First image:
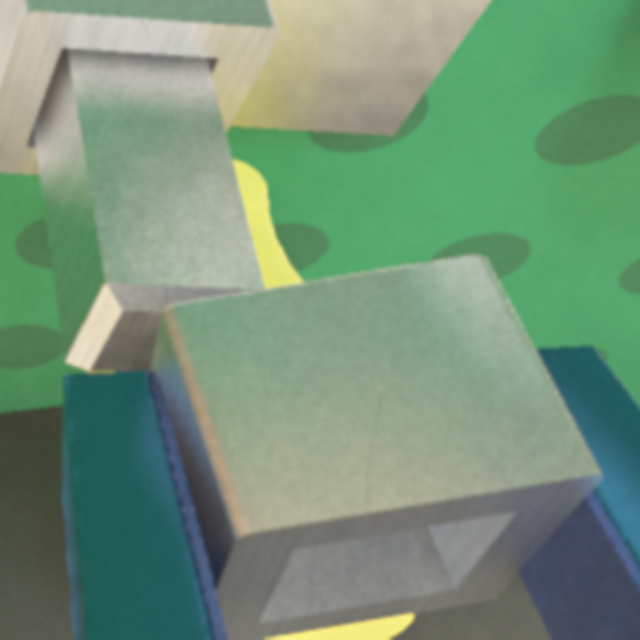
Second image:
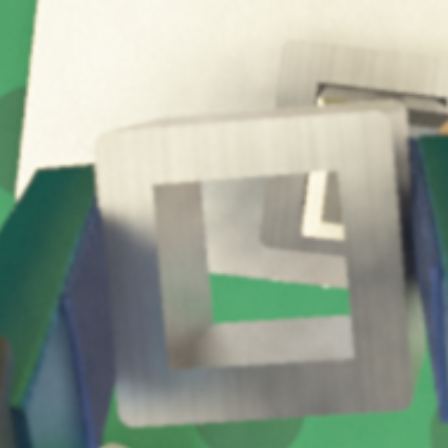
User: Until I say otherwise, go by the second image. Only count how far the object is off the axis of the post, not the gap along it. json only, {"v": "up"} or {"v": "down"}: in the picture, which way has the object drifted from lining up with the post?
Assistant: {"v": "down"}

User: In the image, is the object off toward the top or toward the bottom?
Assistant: Bottom

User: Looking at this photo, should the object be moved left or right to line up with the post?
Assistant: It should be moved right.

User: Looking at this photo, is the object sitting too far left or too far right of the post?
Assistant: It's sitting too far left.

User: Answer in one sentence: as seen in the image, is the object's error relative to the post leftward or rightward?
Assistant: Its error is leftward.

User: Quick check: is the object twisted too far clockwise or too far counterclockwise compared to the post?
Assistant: counterclockwise

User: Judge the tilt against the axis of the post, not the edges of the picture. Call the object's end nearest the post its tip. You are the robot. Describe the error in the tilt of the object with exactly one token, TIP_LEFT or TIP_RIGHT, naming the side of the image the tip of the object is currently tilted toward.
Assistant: TIP_RIGHT
